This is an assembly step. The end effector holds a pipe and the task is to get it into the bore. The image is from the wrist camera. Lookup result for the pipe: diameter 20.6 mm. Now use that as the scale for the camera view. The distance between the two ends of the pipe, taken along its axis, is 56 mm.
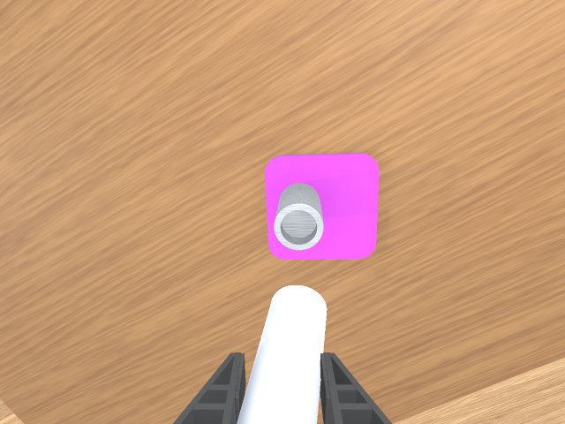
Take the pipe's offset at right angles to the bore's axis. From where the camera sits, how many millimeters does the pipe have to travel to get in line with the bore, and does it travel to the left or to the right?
1.1 mm, to the left
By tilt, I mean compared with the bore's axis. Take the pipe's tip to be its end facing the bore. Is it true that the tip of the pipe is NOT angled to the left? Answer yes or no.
yes
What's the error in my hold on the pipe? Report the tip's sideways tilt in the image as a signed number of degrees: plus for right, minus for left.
6°
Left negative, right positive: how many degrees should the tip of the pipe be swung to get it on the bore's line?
-6°
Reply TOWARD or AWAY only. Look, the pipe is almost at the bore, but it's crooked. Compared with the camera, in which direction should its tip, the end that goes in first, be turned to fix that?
AWAY
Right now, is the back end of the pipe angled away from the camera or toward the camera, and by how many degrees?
Away from the camera, 10 degrees
